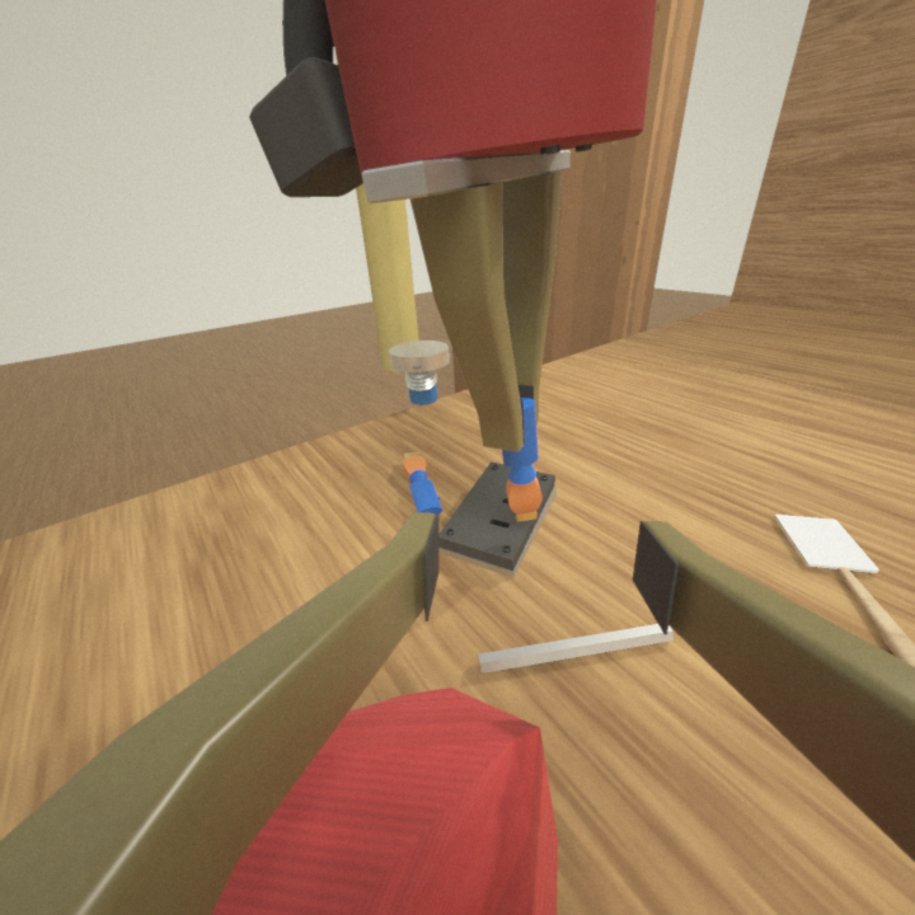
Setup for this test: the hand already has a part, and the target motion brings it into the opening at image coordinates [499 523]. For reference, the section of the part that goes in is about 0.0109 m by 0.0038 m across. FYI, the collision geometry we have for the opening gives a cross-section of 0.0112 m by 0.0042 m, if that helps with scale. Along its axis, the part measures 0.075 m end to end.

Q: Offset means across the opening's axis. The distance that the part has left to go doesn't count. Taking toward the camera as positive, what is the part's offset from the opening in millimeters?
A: 7 mm

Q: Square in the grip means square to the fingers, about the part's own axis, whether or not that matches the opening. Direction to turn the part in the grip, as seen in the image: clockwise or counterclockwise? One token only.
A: clockwise

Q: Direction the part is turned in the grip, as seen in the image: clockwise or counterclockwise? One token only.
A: counterclockwise

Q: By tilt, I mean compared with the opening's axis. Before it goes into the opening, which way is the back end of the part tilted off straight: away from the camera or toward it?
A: The back end is tilted 11° toward the camera.

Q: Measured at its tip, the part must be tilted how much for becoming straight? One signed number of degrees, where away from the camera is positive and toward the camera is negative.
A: -11°

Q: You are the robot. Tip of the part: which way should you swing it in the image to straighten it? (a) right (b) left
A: b

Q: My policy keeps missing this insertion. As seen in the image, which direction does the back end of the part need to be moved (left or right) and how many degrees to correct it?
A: Right, 4 degrees

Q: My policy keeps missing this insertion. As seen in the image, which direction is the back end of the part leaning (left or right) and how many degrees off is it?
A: Left, 4 degrees

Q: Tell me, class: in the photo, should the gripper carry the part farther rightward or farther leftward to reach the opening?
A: It should carry it farther leftward.

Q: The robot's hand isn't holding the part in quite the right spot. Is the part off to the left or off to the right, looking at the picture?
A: It's off to the right.

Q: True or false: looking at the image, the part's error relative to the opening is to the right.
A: True

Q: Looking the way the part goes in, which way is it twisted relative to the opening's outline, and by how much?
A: Counterclockwise, 30°

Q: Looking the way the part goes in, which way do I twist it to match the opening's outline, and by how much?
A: Clockwise, 30°

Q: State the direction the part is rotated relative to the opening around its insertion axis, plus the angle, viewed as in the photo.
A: counterclockwise, 30°
